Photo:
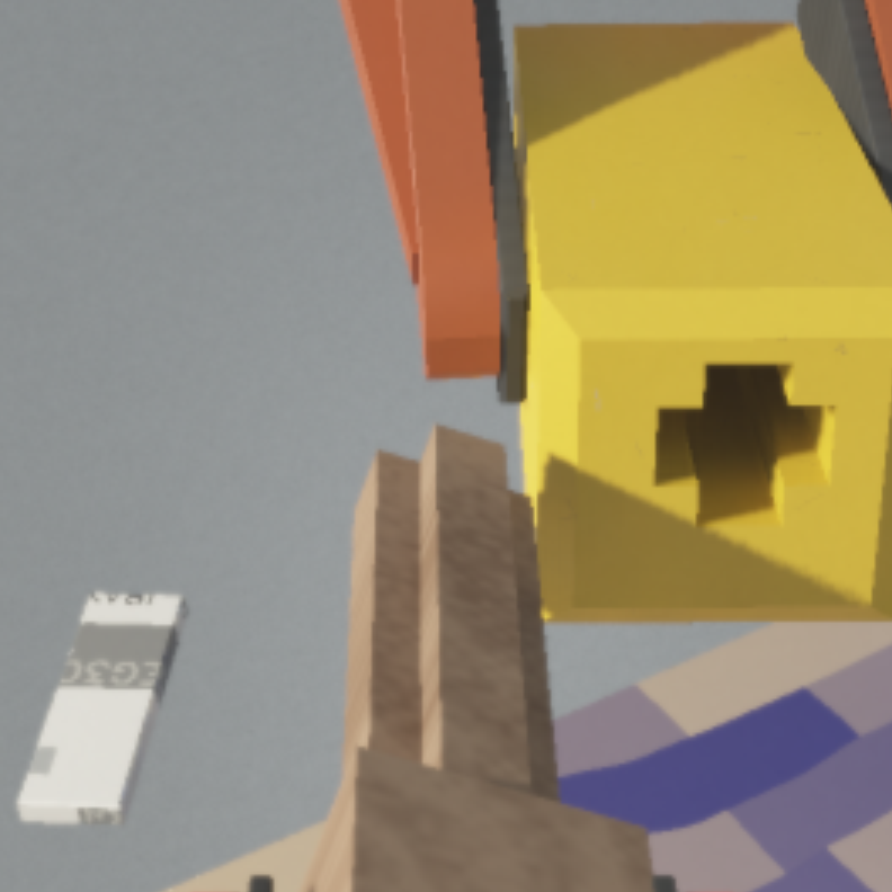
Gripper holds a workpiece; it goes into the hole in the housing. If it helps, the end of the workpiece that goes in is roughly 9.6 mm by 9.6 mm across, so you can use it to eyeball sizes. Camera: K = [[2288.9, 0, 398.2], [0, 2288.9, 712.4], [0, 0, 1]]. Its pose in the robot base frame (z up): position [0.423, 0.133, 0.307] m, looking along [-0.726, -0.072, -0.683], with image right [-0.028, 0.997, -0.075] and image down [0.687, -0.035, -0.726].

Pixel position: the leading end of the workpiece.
(443, 503)

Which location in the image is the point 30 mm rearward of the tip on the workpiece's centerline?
(449, 794)

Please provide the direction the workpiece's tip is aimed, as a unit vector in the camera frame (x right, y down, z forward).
[0.01, -0.54, 0.84]

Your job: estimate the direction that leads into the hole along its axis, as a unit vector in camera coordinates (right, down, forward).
[0.02, -0.51, 0.86]

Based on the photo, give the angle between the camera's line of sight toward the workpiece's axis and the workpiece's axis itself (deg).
28°

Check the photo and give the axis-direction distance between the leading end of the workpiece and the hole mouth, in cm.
0.13 cm

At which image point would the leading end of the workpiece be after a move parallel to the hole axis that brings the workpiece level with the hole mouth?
(443, 494)

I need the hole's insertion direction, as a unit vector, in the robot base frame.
[-0.97, -0.03, -0.22]

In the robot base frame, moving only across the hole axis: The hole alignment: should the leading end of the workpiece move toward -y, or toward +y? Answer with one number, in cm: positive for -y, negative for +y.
-1.79

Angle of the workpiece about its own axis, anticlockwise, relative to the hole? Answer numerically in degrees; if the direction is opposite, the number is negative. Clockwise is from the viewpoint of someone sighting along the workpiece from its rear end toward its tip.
-20

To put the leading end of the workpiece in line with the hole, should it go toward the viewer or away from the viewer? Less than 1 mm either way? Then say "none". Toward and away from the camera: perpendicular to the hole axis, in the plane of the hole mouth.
none

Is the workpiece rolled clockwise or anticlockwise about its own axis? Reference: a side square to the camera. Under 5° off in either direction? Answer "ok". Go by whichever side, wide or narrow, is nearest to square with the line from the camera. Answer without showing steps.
clockwise

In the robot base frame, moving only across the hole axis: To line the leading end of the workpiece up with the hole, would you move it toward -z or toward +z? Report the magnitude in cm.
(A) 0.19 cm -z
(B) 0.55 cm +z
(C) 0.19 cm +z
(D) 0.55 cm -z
C

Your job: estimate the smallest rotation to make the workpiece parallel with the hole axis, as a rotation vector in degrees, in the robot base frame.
[0, -3, -1]

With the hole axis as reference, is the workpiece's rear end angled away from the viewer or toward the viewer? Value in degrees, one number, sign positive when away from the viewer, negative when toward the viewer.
3

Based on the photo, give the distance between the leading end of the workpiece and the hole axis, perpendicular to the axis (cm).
1.80 cm
